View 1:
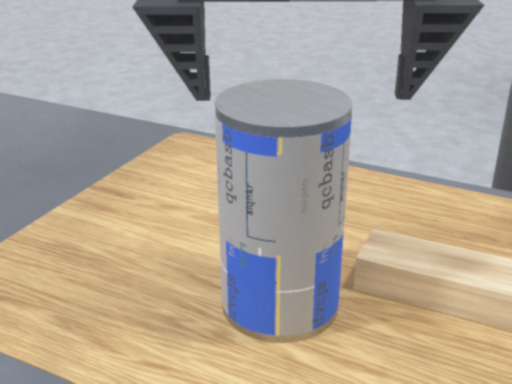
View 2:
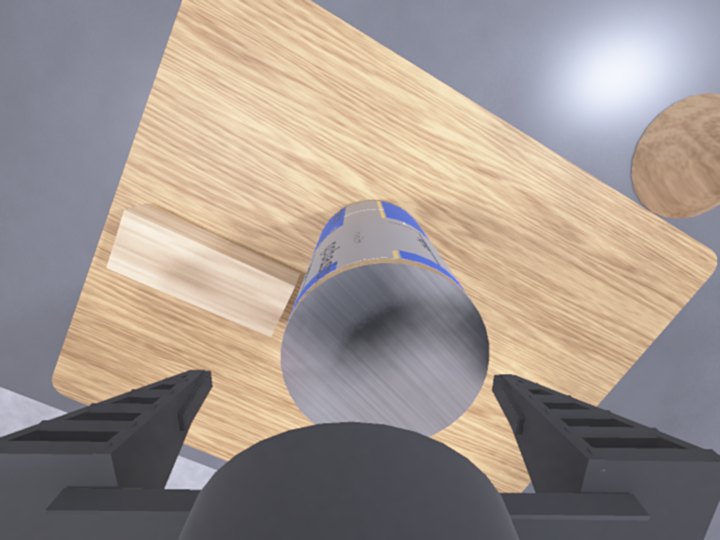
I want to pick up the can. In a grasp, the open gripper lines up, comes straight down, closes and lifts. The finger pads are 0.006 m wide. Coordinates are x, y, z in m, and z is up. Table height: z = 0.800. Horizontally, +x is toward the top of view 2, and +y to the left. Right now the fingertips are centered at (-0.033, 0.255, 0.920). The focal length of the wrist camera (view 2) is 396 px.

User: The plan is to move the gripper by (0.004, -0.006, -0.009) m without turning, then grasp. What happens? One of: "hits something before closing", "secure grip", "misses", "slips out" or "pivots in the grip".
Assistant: secure grip
